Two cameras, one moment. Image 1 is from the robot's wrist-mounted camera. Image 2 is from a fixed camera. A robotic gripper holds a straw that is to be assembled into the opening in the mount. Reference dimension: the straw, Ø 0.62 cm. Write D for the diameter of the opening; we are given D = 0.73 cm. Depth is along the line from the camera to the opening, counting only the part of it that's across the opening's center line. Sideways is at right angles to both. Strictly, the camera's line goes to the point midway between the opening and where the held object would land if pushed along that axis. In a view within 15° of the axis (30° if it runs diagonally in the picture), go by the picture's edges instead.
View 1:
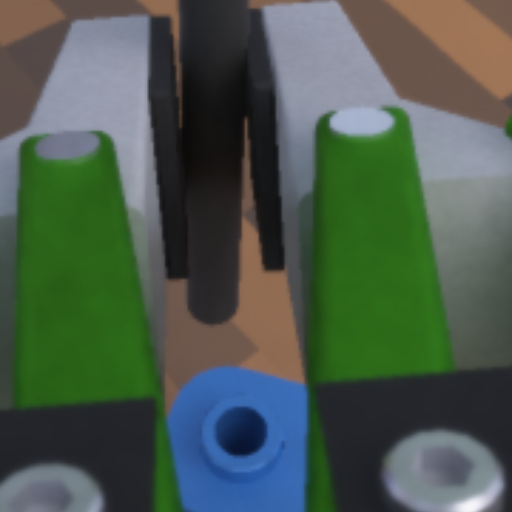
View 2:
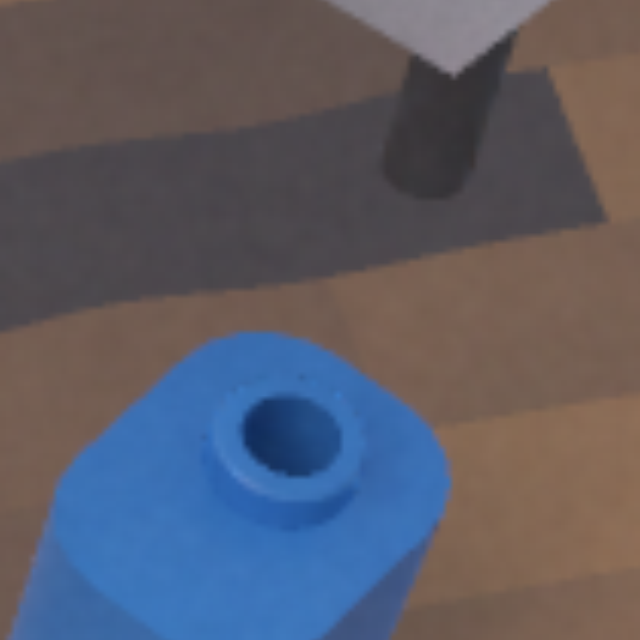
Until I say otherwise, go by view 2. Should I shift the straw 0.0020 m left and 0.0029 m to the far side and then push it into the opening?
Not yet. That move goes the wrong way. Swing the straw's back end 2° right, pivoting on its tip. Move the straw 0.0020 m left and 0.0029 m to the near side. Then guide it straight in.
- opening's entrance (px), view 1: (240, 431)
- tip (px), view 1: (212, 301)
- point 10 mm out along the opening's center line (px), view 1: (240, 394)
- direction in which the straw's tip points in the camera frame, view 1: [-0.02, 0.67, 0.75]
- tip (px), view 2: (426, 164)
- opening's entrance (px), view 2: (291, 435)
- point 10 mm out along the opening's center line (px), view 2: (322, 353)
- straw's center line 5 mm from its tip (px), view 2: (440, 118)
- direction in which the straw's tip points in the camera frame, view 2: [0.01, 0.51, 0.86]
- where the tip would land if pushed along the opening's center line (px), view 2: (330, 415)
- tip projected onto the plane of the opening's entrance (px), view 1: (218, 418)
